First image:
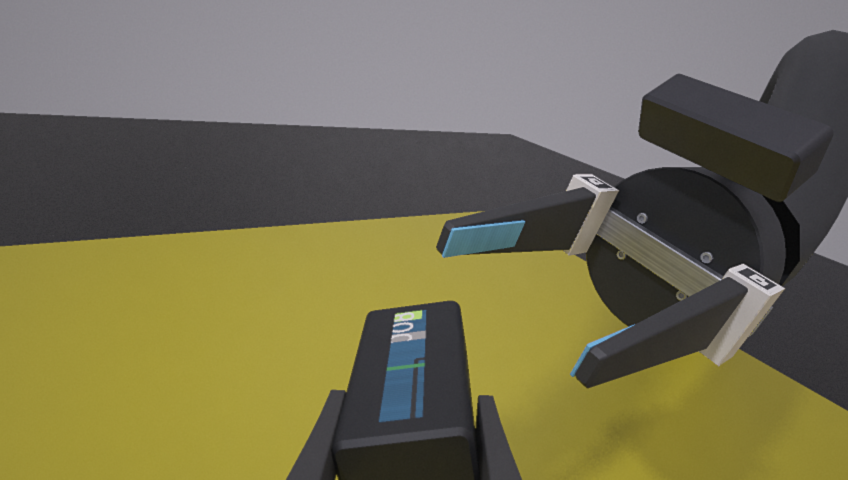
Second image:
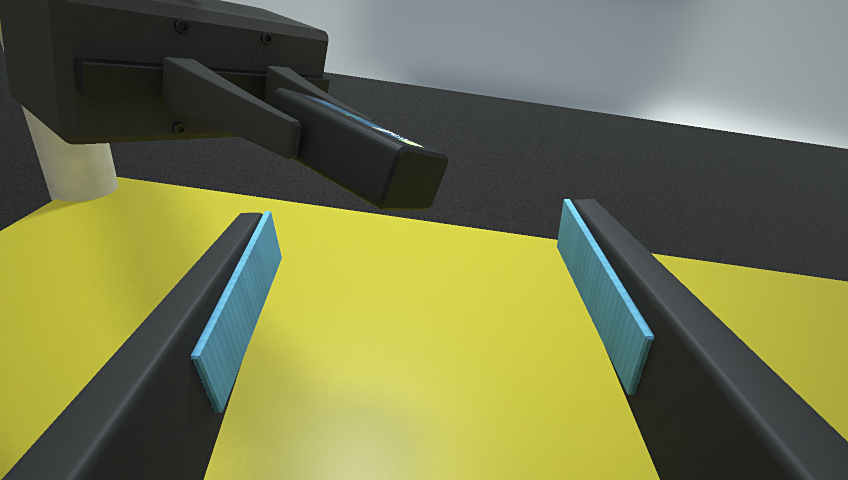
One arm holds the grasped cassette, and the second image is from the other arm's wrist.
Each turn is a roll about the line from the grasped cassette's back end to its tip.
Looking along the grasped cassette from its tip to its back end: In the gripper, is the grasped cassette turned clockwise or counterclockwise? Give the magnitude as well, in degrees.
10.6° clockwise
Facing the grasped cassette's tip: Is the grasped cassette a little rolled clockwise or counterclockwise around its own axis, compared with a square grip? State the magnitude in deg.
10.6° clockwise
